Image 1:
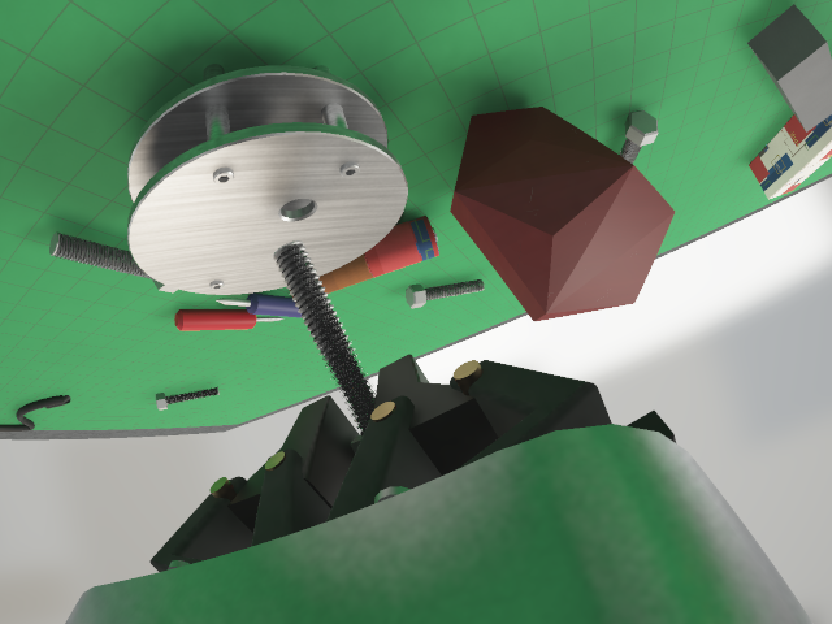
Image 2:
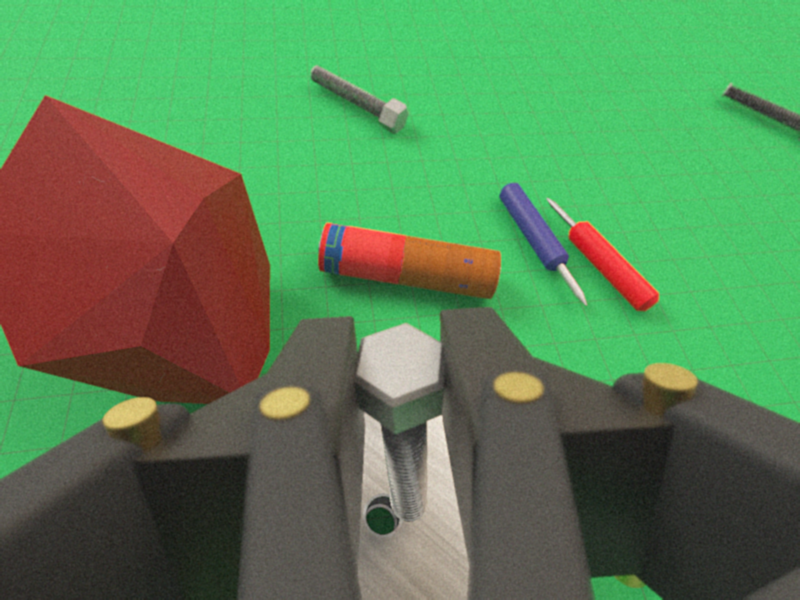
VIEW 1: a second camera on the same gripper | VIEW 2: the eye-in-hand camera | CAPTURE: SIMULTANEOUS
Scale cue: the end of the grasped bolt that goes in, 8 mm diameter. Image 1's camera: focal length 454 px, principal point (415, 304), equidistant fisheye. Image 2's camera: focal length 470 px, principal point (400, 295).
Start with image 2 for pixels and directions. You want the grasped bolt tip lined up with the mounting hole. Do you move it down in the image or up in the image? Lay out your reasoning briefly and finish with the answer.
Tip at (409, 503), mounting hole at (383, 514)
Gap along the axis ≈ 7.5 mm
Pushed straight in, it lands at (405, 508)
Its miss has a component of 6.5 px up in the image
Scale that way ≈ 4.71 px/mm
Offset = 6.5 / 4.71 = 1.4 mm
So: down
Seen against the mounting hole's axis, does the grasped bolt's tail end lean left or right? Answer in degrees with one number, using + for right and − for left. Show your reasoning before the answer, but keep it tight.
Tip at (409, 503)
50 mm back along its center line: (400, 372)
If it were straight, that would be at (450, 445)
The difference has a component of 45.7 px left
At about 7.29 px/mm, that's 45.7 / 7.29 = 6.3 mm
Its tail end leans asin(6.3 / 50) = 7° that way, so its tip points right
So: -7
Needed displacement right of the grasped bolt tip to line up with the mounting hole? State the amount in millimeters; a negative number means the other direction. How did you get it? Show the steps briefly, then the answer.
Tip at (409, 503), mounting hole at (383, 514)
Gap along the axis ≈ 7.5 mm
Pushed straight in, it lands at (405, 508)
Its miss has a component of 22.4 px right
Scale that way ≈ 4.3 px/mm
Offset = 22.4 / 4.3 = 5.2 mm
So: -5.2
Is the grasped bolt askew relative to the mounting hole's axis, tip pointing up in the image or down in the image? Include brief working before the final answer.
Tip at (409, 503)
50 mm back along its center line: (400, 372)
If it were straight, that would be at (450, 445)
The difference has a component of 75.3 px up in the image
At about 7.16 px/mm, that's 75.3 / 7.16 = 10.5 mm
Its tail end leans asin(10.5 / 50) = 12° that way, so its tip points down in the image
So: down
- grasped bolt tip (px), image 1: (287, 248)
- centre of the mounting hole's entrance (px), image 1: (298, 210)
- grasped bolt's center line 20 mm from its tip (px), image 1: (324, 326)
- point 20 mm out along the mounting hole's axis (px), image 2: (389, 501)
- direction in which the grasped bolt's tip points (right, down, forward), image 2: [0.04, 0.69, 0.72]
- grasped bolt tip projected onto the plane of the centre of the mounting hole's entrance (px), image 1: (281, 221)
